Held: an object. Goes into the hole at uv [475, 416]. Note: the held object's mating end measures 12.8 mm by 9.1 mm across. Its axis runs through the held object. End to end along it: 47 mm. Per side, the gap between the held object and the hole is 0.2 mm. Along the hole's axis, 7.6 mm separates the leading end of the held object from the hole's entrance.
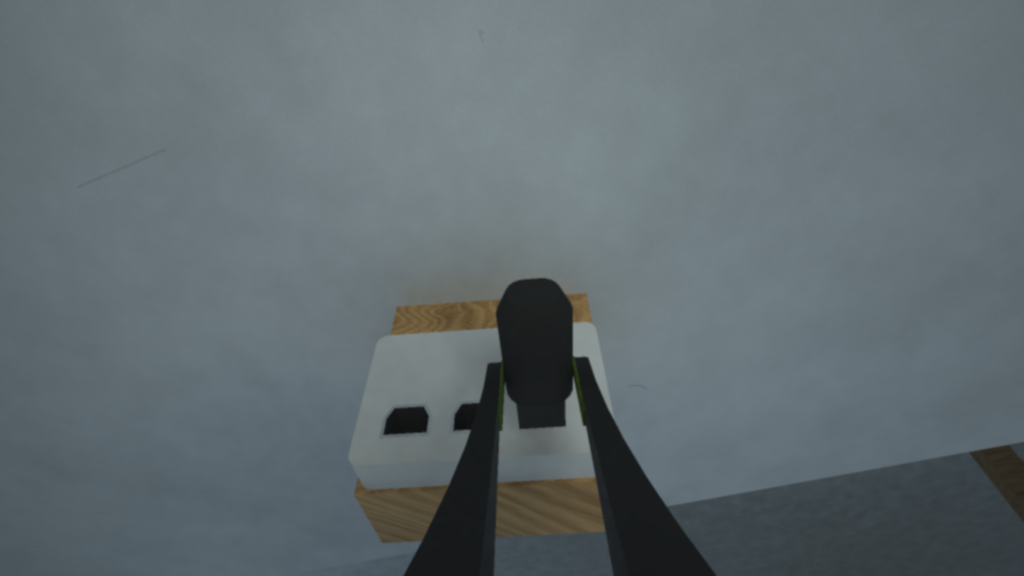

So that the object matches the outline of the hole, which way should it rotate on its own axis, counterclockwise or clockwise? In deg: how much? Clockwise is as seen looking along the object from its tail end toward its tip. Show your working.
Across its tip, its midline runs from [518, 415] to [564, 413]
Matched to the hole, that would run from [518, 415] to [564, 413]
So it's rolled about 0°
Answer: 0°
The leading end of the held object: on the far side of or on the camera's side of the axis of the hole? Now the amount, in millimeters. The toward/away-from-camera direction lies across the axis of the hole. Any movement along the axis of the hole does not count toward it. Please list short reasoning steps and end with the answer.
Tip at [541, 414], hole at [475, 416]
Gap along the axis ≈ 7.6 mm
Pushed straight in, it lands at [542, 429]
Its miss has a component of 24.0 px towards the camera
Scale that way ≈ 2.87 px/mm
Offset = 24.0 / 2.87 = 8.4 mm
Answer: 8.4 mm to the camera's side
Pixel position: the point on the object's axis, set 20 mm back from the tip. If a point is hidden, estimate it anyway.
[538, 368]
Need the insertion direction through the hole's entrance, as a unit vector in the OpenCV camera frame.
[0.08, 0.75, 0.65]
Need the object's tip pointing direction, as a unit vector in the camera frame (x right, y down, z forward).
[0.08, 0.75, 0.65]
